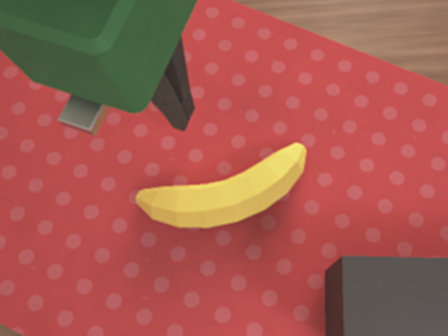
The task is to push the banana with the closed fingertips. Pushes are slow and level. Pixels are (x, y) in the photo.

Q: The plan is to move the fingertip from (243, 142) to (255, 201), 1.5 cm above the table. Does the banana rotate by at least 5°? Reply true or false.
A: true
